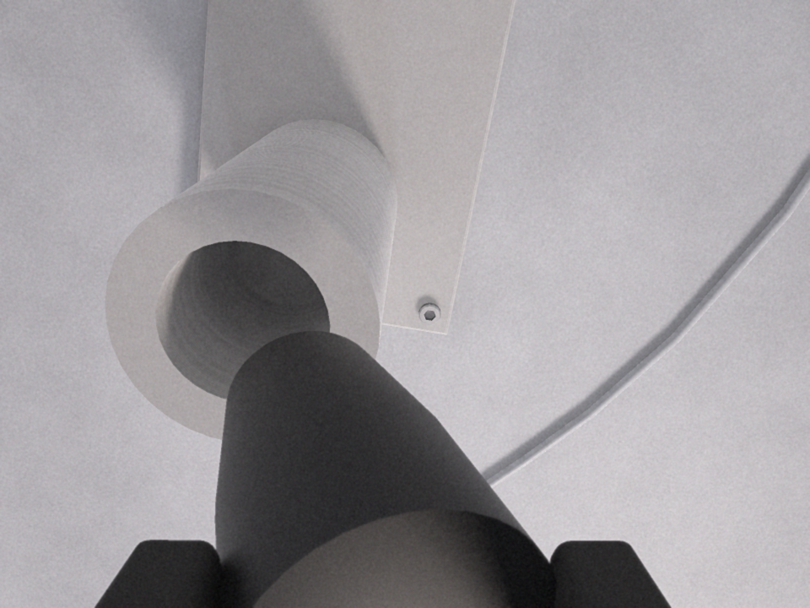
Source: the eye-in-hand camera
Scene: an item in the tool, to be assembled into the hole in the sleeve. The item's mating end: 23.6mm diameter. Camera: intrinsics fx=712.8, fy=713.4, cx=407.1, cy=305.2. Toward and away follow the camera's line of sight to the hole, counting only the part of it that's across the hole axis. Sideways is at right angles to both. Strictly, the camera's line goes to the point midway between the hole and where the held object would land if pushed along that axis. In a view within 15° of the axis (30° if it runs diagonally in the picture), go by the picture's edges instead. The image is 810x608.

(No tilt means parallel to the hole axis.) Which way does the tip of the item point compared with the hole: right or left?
Left
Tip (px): (307, 404)
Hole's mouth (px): (242, 325)
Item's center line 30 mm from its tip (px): (371, 576)
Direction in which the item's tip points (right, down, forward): [-0.30, -0.35, 0.89]
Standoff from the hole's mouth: 15 mm
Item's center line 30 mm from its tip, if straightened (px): (251, 588)
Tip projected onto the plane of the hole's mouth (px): (323, 351)
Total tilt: 18.5°
